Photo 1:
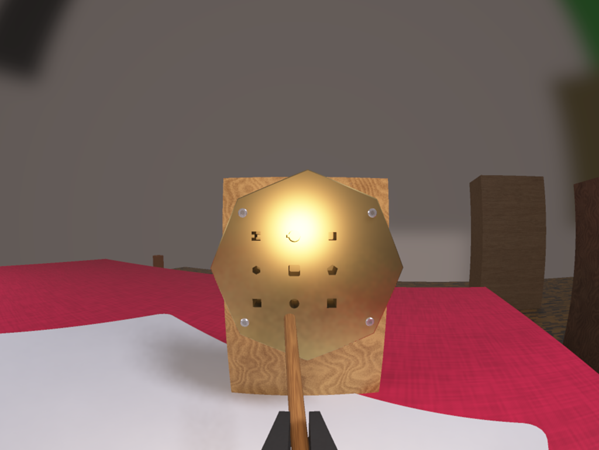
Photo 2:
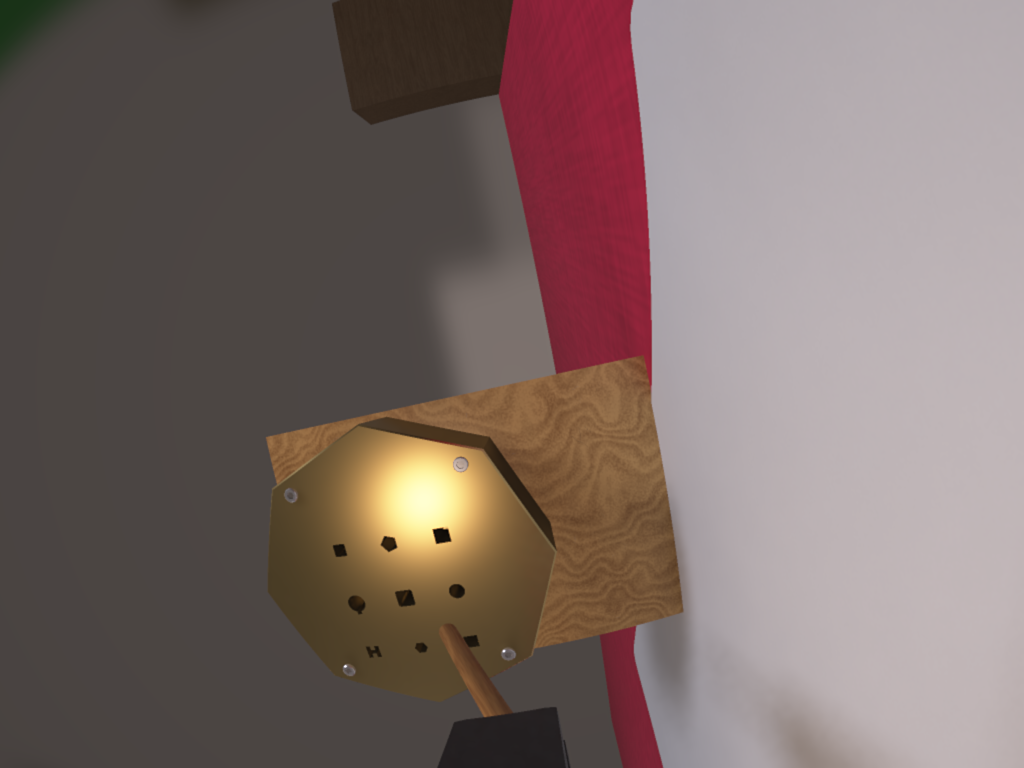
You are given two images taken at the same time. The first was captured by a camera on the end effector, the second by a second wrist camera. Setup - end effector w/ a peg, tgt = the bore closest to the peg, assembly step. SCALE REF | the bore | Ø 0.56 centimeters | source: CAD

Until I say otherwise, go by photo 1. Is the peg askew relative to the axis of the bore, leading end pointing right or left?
Left
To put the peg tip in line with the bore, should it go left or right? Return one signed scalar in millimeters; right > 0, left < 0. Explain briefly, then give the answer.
Leading end at (289, 317), bore at (294, 303)
Gap along the axis ≈ 24.8 mm
Pushed straight in, it lands at (291, 303)
Its miss has a component of 3.2 px left
Scale that way ≈ 1.83 px/mm
Offset = 3.2 / 1.83 = 1.7 mm
Final answer: 1.7
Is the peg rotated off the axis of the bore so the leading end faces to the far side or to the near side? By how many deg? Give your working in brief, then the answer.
Leading end at (289, 317)
50 mm back along its center line: (296, 410)
If it were straight, that would be at (283, 370)
The difference has a component of 44.8 px to the far side
At about 2.58 px/mm, that's 44.8 / 2.58 = 17.4 mm
Its rear end leans asin(17.4 / 50) = 20° that way, so its leading end points to the near side
Final answer: Near side, 20 deg
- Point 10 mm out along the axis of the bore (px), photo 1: (293, 308)
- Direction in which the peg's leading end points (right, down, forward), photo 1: [-0.07, -0.34, 0.94]
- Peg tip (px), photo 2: (447, 631)
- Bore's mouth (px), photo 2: (456, 591)
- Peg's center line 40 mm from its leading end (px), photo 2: (485, 693)
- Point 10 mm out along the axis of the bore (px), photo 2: (453, 604)
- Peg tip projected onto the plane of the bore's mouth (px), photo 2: (458, 595)
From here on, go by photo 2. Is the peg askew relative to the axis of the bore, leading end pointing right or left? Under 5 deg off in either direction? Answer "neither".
Left
